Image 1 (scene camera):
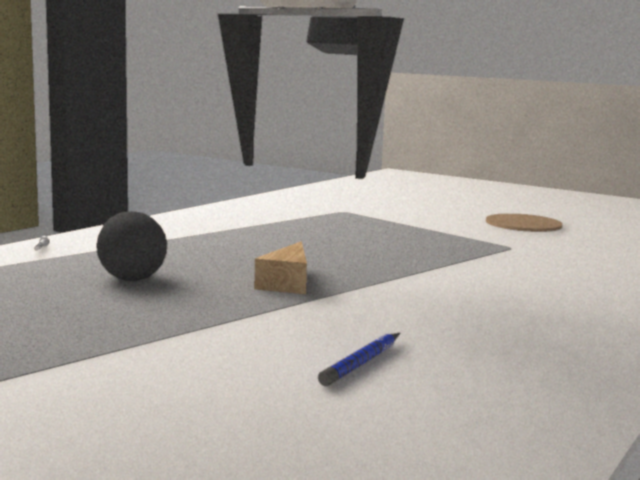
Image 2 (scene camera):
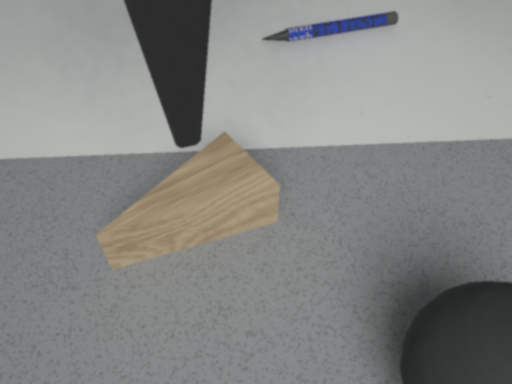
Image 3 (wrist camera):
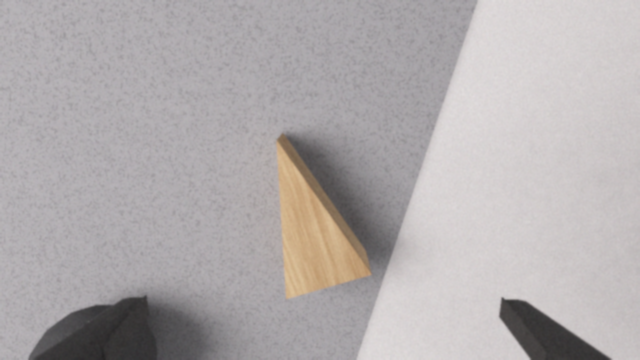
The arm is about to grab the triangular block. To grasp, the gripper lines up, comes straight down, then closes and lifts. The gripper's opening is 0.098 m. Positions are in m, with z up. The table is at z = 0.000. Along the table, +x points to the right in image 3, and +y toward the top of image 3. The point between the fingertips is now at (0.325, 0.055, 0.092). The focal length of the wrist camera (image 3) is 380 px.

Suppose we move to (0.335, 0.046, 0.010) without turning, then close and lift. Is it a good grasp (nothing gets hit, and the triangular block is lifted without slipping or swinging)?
Yes.

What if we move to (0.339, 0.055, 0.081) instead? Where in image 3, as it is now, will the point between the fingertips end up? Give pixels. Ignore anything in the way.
(367, 286)
